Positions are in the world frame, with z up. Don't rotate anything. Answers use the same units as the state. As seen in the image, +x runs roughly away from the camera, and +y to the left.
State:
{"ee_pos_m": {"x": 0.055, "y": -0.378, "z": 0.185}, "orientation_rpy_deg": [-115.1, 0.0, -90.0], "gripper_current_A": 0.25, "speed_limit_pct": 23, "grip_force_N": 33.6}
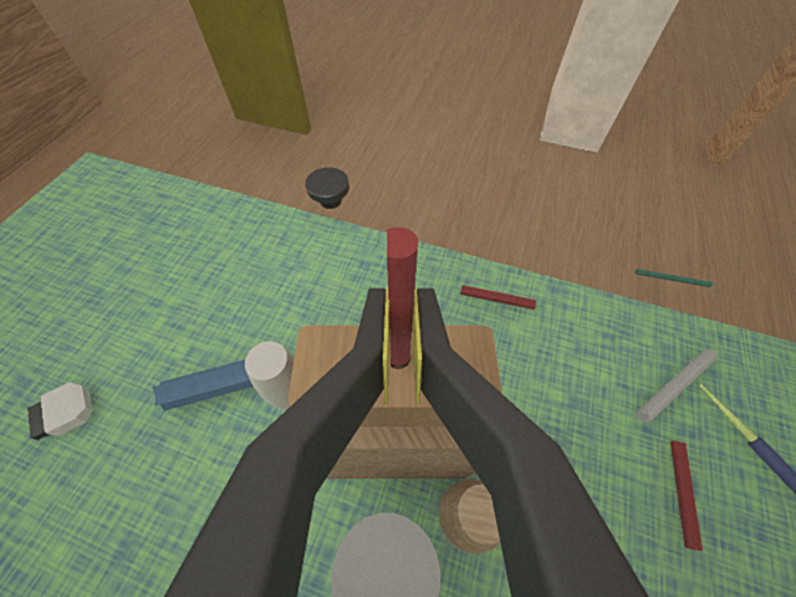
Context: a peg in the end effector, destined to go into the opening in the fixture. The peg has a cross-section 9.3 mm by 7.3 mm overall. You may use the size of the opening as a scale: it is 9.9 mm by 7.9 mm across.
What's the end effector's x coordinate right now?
0.055 m

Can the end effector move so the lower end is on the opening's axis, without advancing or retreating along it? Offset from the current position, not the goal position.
{"x": 0.000, "y": 0.000, "z": 0.000}

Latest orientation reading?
[-115.1, 0.0, -90.0]

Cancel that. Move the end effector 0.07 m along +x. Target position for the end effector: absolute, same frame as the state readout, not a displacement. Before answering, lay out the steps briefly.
Now at {"x": 0.055, "y": -0.378, "z": 0.185}
Move by {"x": 0.070, "y": 0.000, "z": 0.000}
x: 0.055 + 0.070 = 0.125
y: -0.378 + 0.000 = -0.378
z: 0.185 + 0.000 = 0.185
Answer: {"x": 0.125, "y": -0.378, "z": 0.185}
